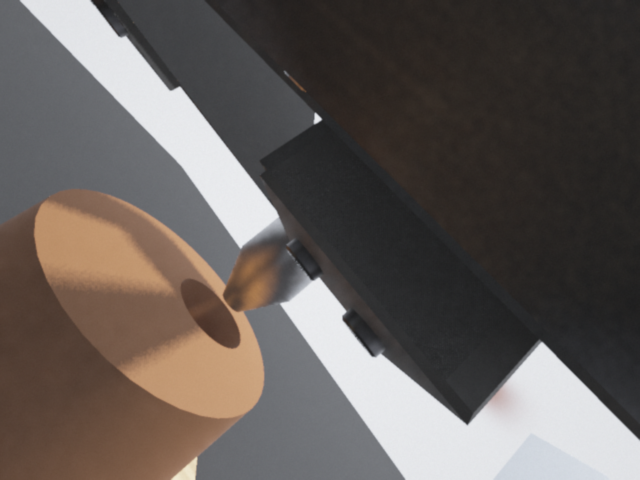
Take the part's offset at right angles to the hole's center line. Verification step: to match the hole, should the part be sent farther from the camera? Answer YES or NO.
NO

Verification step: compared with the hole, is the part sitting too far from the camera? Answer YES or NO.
YES

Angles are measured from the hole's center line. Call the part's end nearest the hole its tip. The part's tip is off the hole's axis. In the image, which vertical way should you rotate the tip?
Up

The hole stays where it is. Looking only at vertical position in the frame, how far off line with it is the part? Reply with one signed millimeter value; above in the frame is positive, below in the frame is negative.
-1.4 mm

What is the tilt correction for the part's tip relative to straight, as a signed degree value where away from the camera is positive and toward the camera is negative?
-2°
